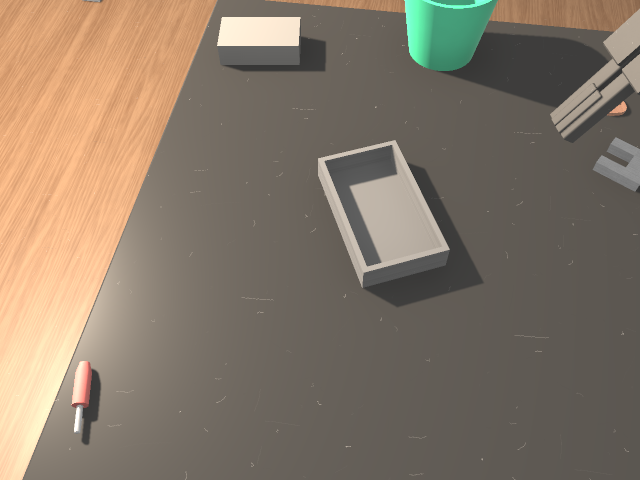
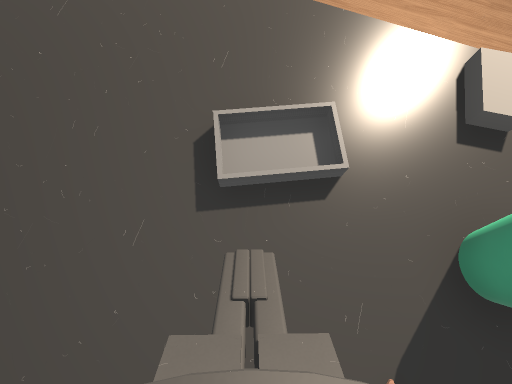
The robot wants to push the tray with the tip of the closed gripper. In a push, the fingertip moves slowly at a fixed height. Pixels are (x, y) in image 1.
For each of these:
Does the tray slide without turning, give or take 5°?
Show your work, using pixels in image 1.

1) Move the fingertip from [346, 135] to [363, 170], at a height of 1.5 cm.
Center of mass: [379, 212]
Looking along the push, its line passes 0.1 cm left of the center of mass.
That leaves almost no lever to turn it.
Answer: Yes
